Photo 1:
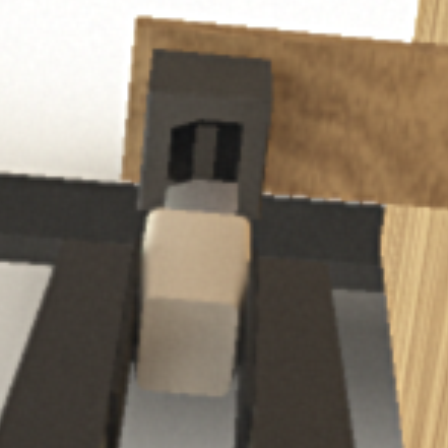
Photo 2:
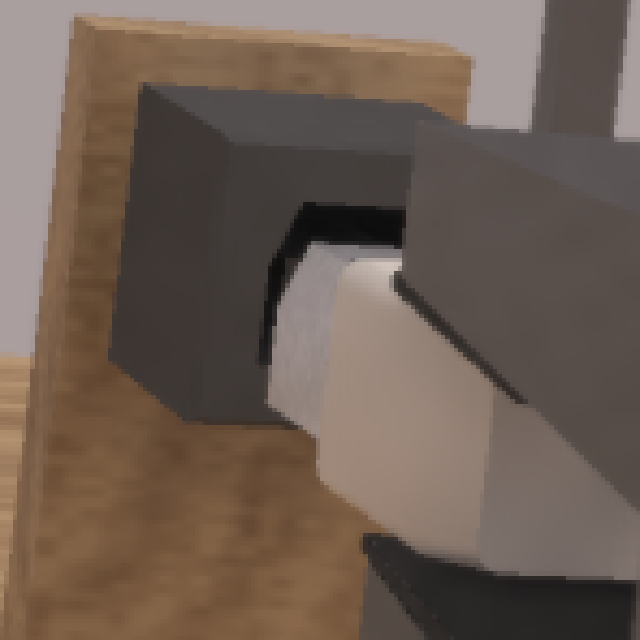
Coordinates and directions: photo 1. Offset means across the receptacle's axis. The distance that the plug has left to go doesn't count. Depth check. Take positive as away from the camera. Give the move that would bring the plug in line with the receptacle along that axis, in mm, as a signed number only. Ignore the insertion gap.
-2.8
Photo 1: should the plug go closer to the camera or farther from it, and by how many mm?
closer to the camera, 2.8 mm
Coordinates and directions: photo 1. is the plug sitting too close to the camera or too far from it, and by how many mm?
too far from the camera, 2.8 mm
